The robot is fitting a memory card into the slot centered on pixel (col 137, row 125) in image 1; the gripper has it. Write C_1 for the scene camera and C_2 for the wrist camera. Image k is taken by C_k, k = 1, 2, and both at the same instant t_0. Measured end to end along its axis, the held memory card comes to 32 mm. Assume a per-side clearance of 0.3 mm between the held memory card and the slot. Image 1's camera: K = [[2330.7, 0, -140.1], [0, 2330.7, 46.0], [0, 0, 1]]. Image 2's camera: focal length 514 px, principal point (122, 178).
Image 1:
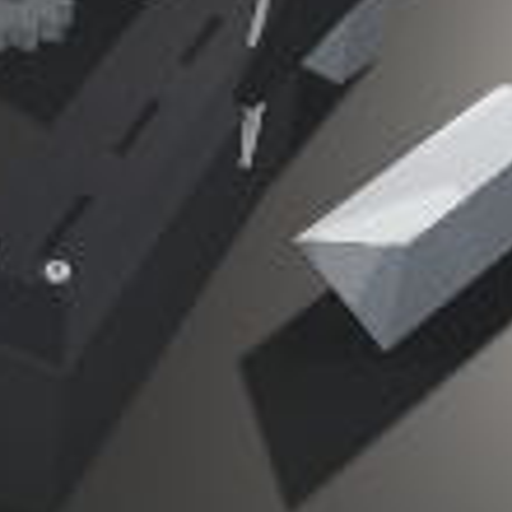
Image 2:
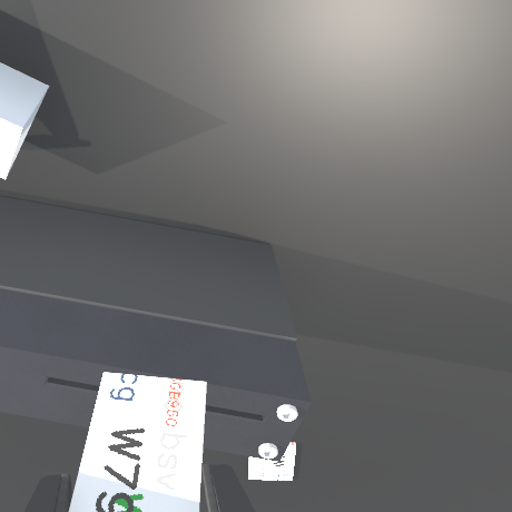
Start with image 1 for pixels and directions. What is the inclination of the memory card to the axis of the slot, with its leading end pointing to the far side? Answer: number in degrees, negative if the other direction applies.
-6.1
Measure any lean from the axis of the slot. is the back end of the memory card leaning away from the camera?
yes
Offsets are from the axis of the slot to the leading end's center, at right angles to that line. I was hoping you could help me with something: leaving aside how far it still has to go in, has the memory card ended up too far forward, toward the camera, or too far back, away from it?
forward
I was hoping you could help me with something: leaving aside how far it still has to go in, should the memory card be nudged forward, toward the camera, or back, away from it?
back
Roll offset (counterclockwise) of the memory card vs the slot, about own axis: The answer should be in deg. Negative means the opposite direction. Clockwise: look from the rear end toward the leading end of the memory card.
14.4
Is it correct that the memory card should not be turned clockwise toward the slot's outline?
No
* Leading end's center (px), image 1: (251, 138)
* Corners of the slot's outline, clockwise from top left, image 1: (153, 97), (162, 100), (122, 155), (112, 151)
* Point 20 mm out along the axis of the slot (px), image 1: (144, 61)
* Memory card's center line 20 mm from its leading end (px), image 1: (256, 64)
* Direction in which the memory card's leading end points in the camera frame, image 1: [0.03, 0.86, 0.51]
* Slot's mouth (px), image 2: (87, 388)
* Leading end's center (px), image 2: (154, 378)
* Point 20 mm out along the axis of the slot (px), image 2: (76, 452)
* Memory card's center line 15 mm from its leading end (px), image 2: (144, 441)
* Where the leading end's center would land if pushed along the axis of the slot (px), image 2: (156, 316)
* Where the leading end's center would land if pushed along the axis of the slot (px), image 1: (242, 203)
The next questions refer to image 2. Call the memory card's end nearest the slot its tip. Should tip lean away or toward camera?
away
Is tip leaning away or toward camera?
toward
